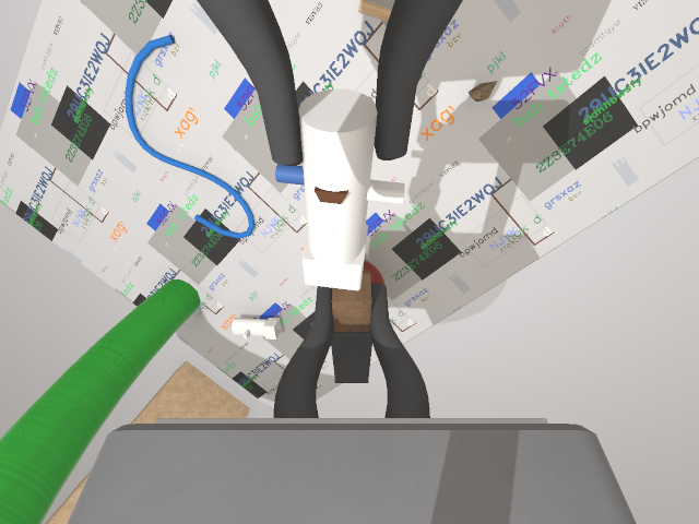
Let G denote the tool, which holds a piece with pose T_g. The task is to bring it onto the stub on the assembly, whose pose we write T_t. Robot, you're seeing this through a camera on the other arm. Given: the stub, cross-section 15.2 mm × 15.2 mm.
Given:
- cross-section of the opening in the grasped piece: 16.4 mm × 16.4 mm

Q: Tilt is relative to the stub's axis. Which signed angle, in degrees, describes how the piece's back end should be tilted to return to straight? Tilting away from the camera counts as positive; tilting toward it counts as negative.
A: -2°
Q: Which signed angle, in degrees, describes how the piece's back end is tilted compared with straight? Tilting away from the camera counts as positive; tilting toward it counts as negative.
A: +2°
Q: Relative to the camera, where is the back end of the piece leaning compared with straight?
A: Away from the camera
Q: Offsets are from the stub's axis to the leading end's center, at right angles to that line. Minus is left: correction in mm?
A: 5.8 mm
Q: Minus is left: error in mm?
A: -5.8 mm
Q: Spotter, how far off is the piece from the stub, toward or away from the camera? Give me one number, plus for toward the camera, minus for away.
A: -2.0 mm
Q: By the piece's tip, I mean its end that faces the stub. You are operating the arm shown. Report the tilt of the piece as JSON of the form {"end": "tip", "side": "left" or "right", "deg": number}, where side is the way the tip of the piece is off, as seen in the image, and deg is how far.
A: {"end": "tip", "side": "left", "deg": 3}
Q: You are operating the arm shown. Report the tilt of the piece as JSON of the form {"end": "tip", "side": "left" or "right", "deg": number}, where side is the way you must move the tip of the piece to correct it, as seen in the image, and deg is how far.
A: {"end": "tip", "side": "right", "deg": 3}
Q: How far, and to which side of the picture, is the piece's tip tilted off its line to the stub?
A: 3° to the left
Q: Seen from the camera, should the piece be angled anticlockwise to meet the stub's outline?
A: Yes
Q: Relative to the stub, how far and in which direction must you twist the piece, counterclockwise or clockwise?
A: Twist it 7° counterclockwise.
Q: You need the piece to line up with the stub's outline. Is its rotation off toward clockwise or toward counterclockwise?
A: It's off toward clockwise.
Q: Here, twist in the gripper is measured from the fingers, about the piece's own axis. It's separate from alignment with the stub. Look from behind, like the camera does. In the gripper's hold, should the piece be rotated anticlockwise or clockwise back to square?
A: It should be rotated anticlockwise by 12 degrees.
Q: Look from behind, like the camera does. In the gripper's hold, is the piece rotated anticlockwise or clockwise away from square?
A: It's rotated clockwise by 12 degrees.
